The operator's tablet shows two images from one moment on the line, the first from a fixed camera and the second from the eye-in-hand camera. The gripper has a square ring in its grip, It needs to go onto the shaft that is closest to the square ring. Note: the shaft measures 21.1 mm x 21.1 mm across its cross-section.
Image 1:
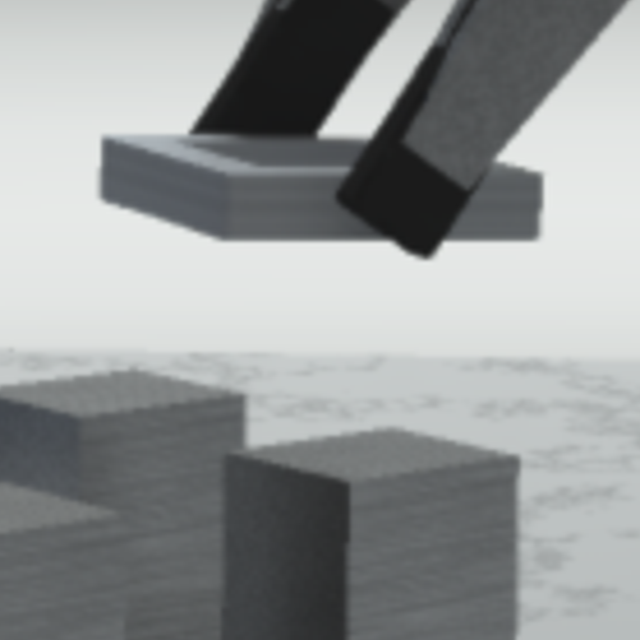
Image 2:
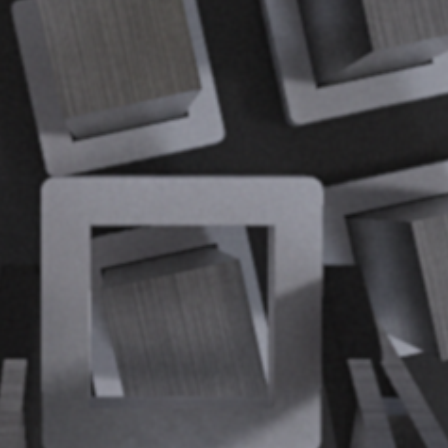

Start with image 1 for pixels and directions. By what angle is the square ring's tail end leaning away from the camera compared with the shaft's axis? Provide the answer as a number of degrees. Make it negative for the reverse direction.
1
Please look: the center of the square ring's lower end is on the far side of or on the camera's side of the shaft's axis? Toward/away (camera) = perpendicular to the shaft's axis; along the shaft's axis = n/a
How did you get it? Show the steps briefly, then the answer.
Leading end at [317, 220], shaft at [371, 453]
Gap along the axis ≈ 24.1 mm
Pushed straight on, it lands at [313, 463]
Its miss has a component of 9.0 px towards the camera
Scale that way ≈ 1.83 px/mm
Offset = 9.0 / 1.83 = 4.9 mm
Answer: Camera's side
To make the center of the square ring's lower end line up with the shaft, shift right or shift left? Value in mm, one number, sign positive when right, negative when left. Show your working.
Leading end at [317, 220], shaft at [371, 453]
Gap along the axis ≈ 24.1 mm
Pushed straight on, it lands at [313, 463]
Its miss has a component of 58.4 px left
Scale that way ≈ 10.05 px/mm
Offset = 58.4 / 10.05 = 5.8 mm
Answer: 5.8
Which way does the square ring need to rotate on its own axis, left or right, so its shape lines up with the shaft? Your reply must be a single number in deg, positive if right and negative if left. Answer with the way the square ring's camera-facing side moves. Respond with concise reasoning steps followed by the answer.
Across its leading end, its midline runs from [156, 220] to [471, 219]
Matched to the shaft, that would run from [174, 224] to [452, 215]
So it's rolled about 12° left
Answer: 12
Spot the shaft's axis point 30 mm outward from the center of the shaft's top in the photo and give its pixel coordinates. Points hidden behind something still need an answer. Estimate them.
[376, 153]
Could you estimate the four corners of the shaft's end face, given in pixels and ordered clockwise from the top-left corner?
[224, 451], [392, 427], [519, 456], [349, 481]
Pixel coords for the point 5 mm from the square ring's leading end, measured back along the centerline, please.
[320, 169]
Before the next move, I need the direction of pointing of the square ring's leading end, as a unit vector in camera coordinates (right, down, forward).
[-0.06, 1.00, -0.05]
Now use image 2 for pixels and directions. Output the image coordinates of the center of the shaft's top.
[185, 344]
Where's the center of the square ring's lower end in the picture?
[179, 309]
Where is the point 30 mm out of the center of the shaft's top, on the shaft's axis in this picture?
[198, 372]
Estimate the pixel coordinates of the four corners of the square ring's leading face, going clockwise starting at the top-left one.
[44, 175], [314, 175], [311, 440], [45, 440]
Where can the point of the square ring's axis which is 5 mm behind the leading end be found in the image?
[181, 315]
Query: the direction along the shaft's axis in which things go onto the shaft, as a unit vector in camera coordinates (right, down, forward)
[0.00, 0.00, 1.00]
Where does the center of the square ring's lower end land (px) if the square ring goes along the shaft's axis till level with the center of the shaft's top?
[171, 294]
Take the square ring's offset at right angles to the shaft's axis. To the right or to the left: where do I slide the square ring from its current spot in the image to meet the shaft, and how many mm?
To the right, 2.1 mm
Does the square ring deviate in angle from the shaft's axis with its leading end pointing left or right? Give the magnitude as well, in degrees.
0°
